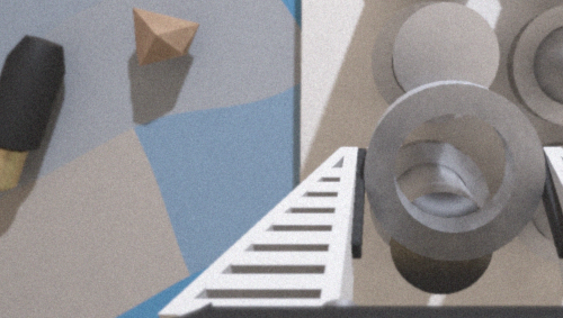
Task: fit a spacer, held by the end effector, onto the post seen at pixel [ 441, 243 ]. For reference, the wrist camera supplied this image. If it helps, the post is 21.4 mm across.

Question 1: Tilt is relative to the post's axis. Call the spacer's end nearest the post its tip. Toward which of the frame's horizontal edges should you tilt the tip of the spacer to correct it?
Toward the bottom edge

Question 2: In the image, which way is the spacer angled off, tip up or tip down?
Tip up

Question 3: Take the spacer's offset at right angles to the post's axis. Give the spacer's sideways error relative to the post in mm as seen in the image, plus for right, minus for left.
+1.3 mm

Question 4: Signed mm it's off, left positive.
-1.3 mm

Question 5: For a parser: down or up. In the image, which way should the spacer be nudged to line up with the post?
down

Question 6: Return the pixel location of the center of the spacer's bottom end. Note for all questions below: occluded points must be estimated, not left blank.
[450, 163]

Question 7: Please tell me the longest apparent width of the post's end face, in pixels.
104 px

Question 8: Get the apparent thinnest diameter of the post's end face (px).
102 px

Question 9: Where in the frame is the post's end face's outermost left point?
[389, 243]

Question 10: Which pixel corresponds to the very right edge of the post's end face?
[493, 243]

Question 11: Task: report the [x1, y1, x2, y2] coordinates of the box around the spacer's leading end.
[367, 80, 533, 243]

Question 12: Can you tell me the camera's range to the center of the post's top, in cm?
12.4 cm

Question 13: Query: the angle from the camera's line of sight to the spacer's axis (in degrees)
12.8°

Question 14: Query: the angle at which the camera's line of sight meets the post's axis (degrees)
16.2°

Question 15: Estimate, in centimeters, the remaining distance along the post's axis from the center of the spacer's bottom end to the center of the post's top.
0.29 cm

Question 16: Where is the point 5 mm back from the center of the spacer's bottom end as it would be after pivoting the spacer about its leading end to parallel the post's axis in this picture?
[452, 167]

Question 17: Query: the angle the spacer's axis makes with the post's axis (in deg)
3.8°
